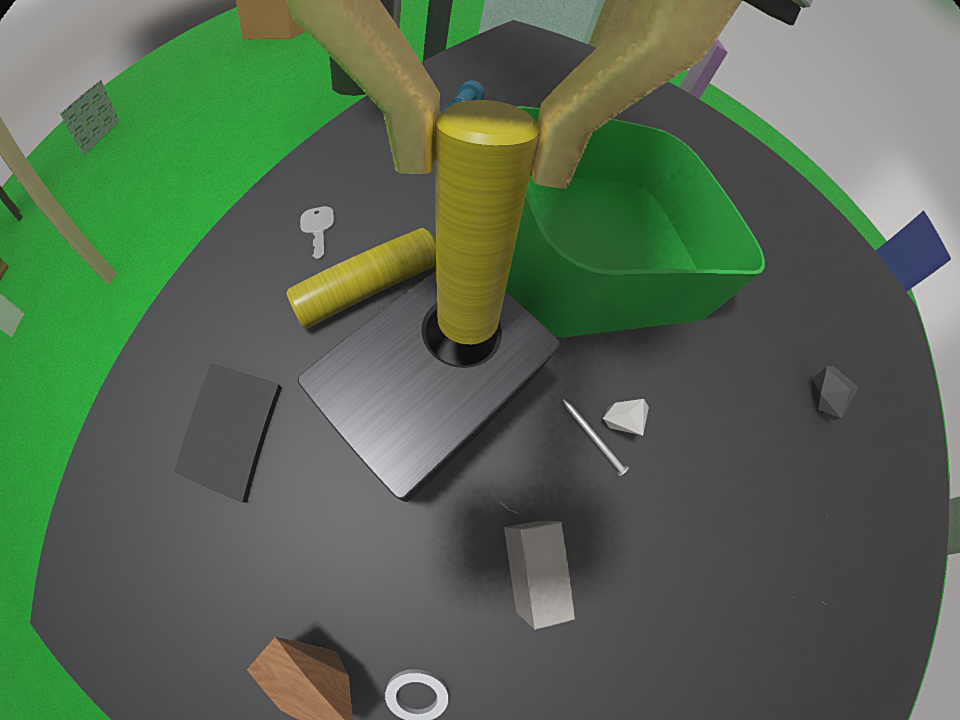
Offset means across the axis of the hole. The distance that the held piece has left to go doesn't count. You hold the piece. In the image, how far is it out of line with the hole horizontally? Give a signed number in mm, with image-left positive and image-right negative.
-1.4 mm
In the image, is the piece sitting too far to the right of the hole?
Yes
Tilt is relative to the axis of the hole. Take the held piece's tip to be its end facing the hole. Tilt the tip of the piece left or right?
Left
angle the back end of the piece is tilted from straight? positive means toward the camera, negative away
-4°
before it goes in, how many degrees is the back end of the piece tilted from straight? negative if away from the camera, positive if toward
-4°
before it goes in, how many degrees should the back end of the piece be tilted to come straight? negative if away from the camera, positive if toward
+4°
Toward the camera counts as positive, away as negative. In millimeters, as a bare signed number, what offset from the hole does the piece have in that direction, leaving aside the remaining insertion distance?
-4.3
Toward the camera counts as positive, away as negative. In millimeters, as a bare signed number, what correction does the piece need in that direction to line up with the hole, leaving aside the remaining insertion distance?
4.3
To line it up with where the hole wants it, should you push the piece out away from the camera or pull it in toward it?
Pull in
